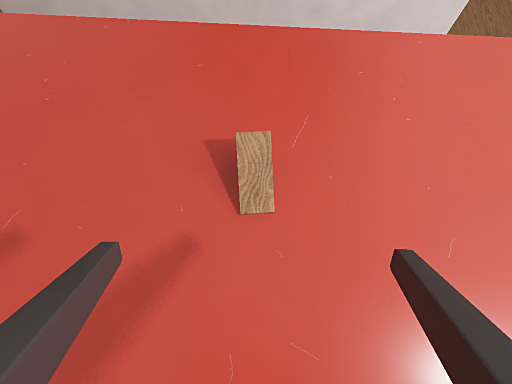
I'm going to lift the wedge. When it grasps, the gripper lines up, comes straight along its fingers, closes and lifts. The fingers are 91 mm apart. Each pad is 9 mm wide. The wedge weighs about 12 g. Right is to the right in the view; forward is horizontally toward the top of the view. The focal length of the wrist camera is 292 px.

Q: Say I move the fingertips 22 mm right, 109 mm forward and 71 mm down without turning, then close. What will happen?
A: A finger catches its edge, and pushes it aside.

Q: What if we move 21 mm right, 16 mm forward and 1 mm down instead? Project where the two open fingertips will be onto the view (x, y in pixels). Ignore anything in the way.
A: (189, 206) and (441, 213)

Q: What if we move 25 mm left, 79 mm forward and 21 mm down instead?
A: (118, 106) and (296, 110)

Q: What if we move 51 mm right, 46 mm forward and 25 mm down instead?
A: (266, 167) and (456, 172)
